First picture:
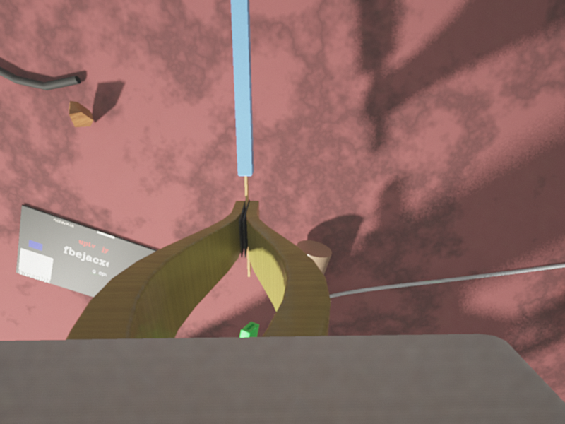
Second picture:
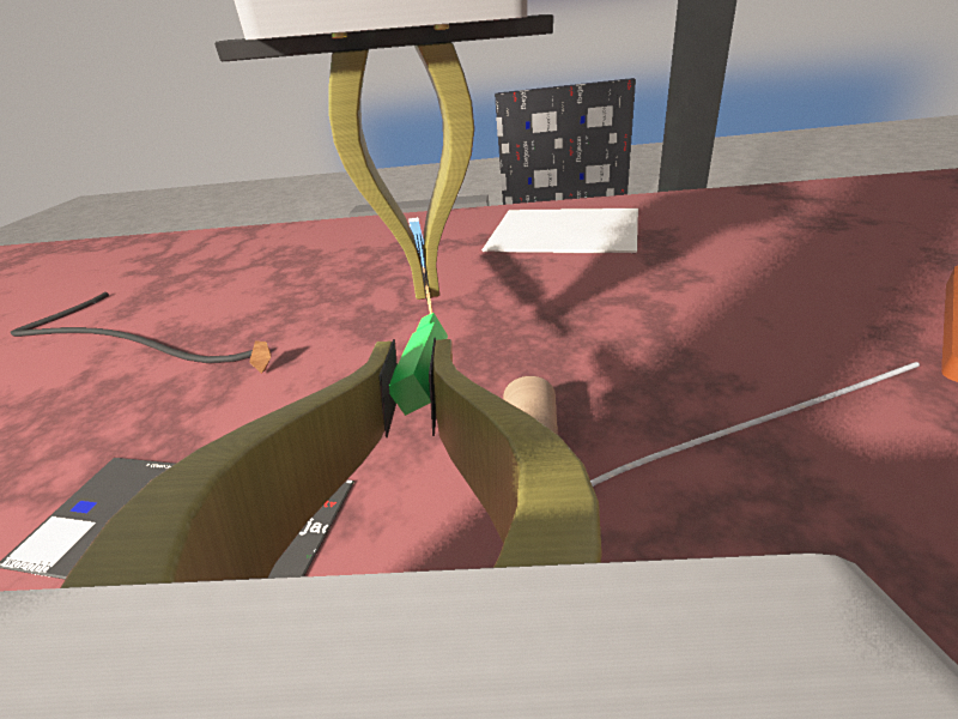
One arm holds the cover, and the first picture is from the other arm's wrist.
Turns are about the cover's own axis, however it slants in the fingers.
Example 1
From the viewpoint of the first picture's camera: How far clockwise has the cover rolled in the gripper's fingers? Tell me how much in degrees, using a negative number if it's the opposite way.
28
